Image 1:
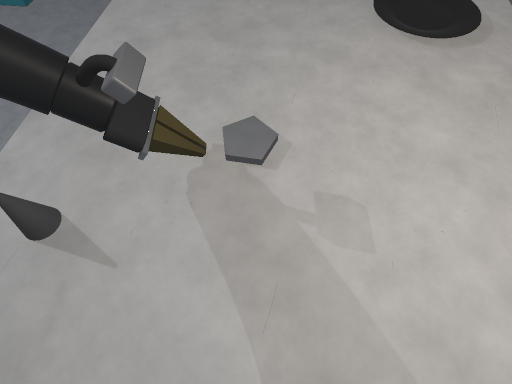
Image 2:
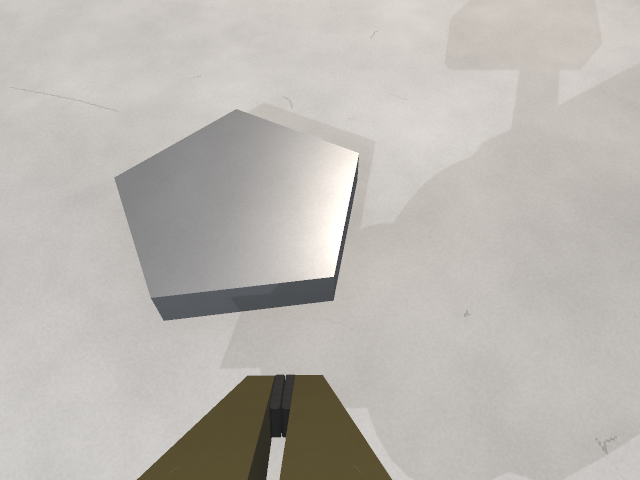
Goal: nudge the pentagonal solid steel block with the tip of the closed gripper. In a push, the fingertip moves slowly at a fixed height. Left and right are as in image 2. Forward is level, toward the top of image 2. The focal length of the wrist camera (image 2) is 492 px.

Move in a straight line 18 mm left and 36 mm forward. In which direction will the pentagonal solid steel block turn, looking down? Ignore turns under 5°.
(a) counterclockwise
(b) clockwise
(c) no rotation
b
